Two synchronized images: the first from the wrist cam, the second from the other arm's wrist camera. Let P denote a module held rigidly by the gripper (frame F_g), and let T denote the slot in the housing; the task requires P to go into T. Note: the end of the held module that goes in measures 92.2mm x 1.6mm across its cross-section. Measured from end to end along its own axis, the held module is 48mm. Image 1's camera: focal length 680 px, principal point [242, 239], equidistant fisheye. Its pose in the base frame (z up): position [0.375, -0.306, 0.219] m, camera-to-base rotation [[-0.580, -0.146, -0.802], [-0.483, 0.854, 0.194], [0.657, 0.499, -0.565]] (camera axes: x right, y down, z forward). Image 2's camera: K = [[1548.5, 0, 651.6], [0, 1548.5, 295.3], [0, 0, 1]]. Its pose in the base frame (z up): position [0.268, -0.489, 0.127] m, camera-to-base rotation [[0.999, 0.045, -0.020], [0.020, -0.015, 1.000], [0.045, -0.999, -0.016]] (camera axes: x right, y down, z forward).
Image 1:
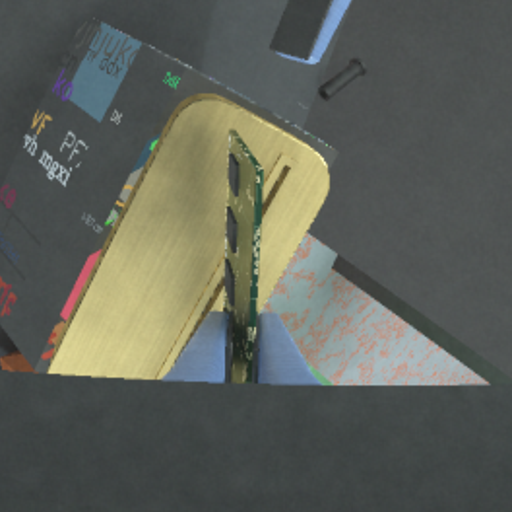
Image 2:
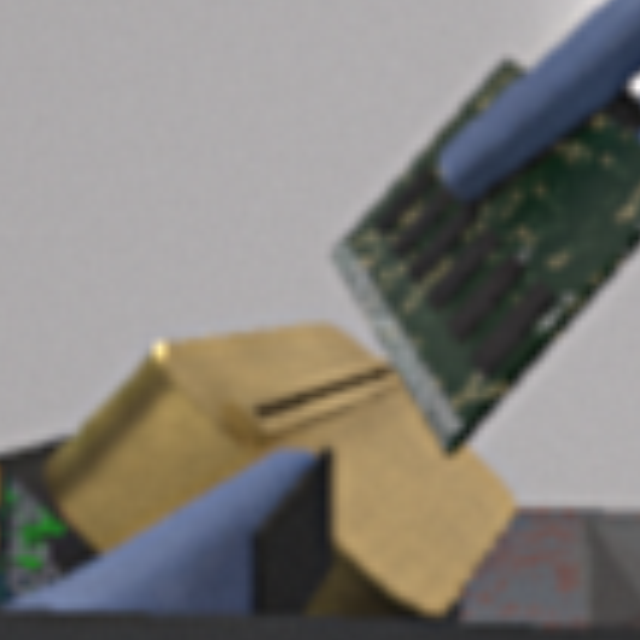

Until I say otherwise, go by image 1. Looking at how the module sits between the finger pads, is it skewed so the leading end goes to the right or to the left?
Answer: Left
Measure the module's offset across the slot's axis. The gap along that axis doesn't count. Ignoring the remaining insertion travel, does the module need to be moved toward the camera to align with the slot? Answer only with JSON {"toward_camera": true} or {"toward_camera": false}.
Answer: {"toward_camera": false}
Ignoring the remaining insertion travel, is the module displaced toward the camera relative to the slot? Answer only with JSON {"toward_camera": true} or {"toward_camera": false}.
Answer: {"toward_camera": true}
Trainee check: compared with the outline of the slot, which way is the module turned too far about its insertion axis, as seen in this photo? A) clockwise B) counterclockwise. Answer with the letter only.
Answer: B
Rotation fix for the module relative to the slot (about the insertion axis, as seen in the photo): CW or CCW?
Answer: CW
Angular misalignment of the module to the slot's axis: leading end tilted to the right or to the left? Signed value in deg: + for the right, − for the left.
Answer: -0.6
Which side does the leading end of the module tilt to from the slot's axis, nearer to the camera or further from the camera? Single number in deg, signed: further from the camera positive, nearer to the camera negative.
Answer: -2.8
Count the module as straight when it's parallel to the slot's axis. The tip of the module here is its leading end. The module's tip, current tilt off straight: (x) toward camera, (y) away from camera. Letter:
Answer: x
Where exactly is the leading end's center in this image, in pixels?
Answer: [226, 292]
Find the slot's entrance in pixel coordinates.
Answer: [212, 300]
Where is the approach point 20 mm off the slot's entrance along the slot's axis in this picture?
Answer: [217, 327]
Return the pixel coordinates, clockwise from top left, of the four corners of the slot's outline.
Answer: [281, 170], [287, 173], [150, 416], [144, 413]
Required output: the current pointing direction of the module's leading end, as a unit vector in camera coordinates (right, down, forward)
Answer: [-0.13, -0.32, 0.94]
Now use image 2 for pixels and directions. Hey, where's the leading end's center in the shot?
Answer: [379, 339]
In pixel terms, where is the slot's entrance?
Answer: [336, 387]
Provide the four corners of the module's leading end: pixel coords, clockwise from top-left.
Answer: [331, 257], [338, 263], [447, 452], [438, 445]
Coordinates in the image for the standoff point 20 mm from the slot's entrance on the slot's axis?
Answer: [424, 295]
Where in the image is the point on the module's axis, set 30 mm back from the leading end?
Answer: [510, 192]
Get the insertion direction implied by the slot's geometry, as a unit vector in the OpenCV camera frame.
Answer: [-0.69, 0.72, 0.02]
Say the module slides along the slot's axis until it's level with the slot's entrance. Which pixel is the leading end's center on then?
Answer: [327, 393]
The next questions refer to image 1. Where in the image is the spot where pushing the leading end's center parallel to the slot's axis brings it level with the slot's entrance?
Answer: [222, 278]
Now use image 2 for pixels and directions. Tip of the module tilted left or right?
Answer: Right
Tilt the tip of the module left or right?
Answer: Left
